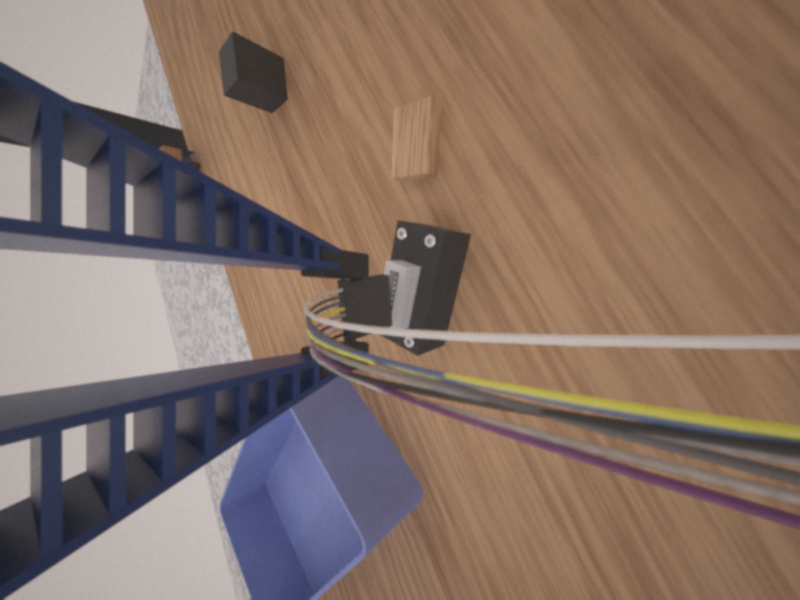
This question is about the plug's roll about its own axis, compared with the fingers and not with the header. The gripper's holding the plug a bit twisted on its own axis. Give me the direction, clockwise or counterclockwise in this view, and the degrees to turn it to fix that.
Counterclockwise, 5°
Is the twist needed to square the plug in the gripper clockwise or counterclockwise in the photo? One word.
counterclockwise
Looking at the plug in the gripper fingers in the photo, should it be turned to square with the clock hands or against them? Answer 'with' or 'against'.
against
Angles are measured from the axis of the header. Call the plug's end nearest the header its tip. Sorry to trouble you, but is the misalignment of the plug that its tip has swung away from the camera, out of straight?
No
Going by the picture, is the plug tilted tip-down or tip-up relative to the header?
tip-up
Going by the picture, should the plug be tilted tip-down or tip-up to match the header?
tip-down
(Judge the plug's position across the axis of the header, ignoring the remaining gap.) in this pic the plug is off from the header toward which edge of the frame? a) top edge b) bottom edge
b
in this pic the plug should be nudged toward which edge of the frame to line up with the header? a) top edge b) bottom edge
a
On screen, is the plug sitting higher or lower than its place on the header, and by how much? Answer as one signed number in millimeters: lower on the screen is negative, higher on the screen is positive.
-1.5 mm
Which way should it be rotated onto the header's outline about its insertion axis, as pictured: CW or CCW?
CW
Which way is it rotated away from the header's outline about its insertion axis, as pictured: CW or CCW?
CCW
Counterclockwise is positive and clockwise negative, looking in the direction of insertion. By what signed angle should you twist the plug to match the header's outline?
-14°
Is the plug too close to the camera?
Yes.
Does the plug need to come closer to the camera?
No.
